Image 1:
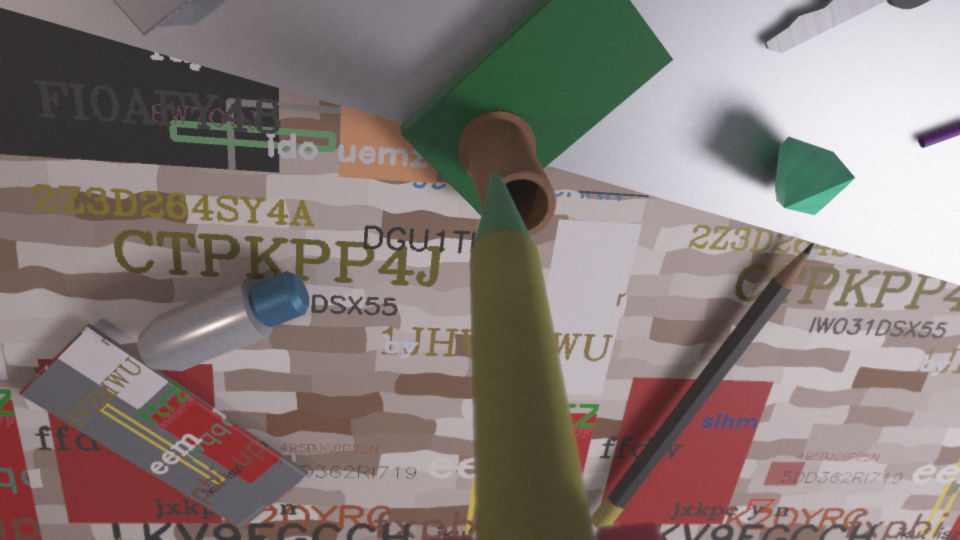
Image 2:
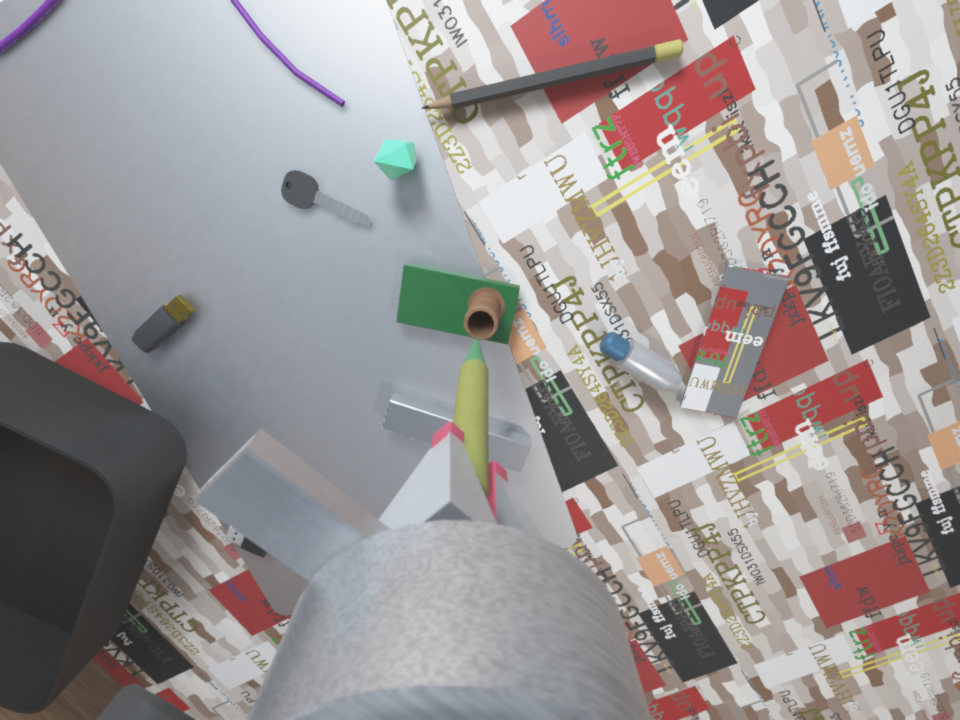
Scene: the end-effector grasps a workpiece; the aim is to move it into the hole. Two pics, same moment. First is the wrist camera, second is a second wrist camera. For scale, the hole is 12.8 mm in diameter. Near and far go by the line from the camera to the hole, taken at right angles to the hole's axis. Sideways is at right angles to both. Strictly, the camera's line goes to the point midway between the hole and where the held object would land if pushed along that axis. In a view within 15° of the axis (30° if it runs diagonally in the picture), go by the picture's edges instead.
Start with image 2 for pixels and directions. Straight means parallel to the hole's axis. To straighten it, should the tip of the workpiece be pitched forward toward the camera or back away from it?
The tip should be pitched back away from the camera.
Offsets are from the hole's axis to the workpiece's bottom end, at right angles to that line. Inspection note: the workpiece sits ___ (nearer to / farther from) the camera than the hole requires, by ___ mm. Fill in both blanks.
Farther from, 8.9 mm
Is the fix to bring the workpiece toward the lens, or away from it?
Toward the lens, 8.9 mm.
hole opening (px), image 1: (519, 206)
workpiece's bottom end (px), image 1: (495, 177)
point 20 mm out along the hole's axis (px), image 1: (535, 246)
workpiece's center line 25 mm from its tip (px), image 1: (501, 228)
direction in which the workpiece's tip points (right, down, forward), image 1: [-0.02, -0.49, 0.87]
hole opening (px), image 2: (480, 323)
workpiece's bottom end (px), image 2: (476, 341)
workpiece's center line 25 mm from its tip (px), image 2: (474, 361)
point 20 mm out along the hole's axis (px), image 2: (477, 335)
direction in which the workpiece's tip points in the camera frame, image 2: [0.00, -0.37, 0.93]
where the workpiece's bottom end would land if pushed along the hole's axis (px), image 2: (476, 341)
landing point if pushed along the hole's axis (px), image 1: (495, 176)
